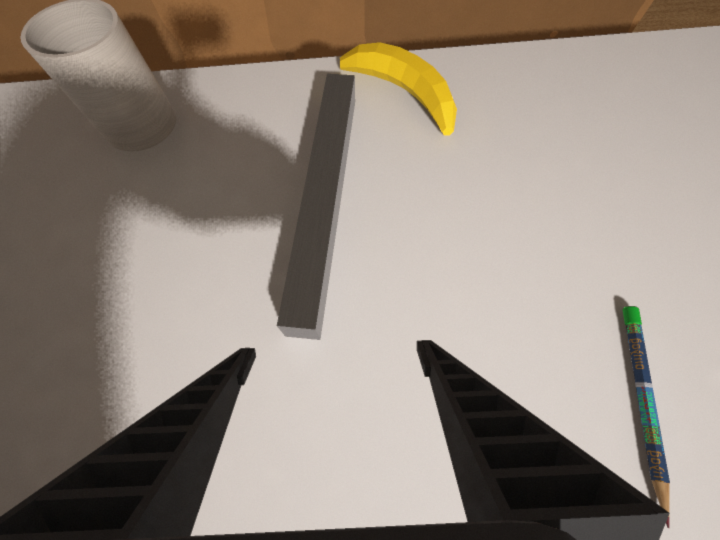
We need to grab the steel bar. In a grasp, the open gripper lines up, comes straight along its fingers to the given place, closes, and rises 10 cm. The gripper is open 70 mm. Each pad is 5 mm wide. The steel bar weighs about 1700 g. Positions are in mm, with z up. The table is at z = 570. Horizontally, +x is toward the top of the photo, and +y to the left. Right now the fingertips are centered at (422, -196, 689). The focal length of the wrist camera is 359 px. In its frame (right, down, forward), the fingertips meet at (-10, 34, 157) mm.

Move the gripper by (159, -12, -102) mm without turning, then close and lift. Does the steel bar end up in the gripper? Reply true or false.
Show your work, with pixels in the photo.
Open fingertips: (322, 191) and (402, 188)
Their height above the table: 17 mm
Way in: a finger hits the steel bar at (318, 199).
Answer: false

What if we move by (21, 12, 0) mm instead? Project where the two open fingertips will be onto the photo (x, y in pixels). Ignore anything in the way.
(235, 305) and (387, 298)

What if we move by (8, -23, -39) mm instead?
(319, 351) and (448, 345)

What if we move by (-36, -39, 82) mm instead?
(320, 457) and (692, 439)

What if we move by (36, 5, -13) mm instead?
(261, 285) and (398, 280)
